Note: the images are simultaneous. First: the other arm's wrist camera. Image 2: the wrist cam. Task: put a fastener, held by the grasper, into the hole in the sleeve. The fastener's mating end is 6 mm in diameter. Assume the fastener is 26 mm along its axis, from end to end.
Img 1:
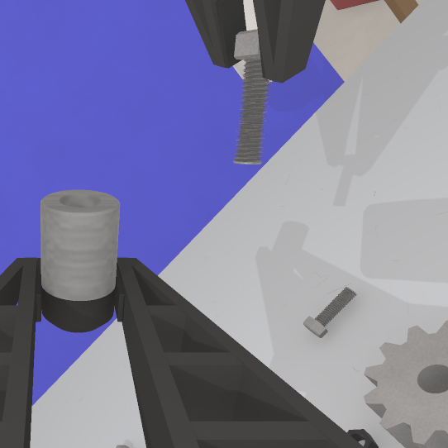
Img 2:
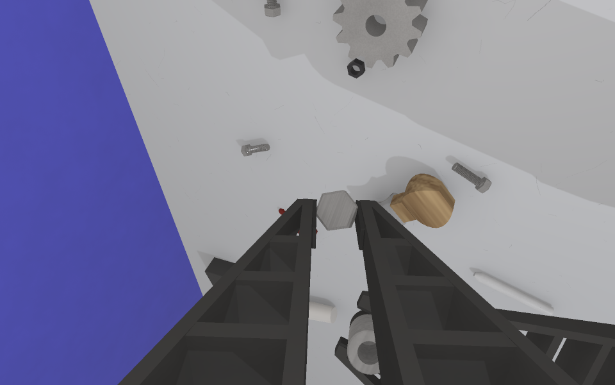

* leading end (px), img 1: [247, 163]
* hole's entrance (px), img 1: [80, 200]
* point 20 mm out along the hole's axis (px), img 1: [83, 79]
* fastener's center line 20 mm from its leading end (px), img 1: [258, 65]
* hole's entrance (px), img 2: [369, 352]
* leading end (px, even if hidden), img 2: [352, 212]
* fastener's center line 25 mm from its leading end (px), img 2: [335, 210]
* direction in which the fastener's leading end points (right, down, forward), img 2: [0.28, 0.07, 0.96]
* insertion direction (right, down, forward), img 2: [0.15, 0.00, 0.99]
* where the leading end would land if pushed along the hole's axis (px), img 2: [352, 212]
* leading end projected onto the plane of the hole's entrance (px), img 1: [246, 167]

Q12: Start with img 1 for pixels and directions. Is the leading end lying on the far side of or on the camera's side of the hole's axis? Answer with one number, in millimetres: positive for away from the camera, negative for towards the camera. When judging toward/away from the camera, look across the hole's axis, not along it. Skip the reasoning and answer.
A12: +31.7

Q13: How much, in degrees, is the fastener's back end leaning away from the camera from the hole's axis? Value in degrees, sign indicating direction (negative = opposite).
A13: +9

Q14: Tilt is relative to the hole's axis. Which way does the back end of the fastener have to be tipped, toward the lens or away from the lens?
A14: Toward the lens

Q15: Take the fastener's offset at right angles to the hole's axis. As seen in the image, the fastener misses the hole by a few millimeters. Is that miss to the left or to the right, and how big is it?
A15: To the right, 30.7 mm

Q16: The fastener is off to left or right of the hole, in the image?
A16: Right

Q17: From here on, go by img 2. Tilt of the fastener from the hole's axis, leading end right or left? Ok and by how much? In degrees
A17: right, 7°

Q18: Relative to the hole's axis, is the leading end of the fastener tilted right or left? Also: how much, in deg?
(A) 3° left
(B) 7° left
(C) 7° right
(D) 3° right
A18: C
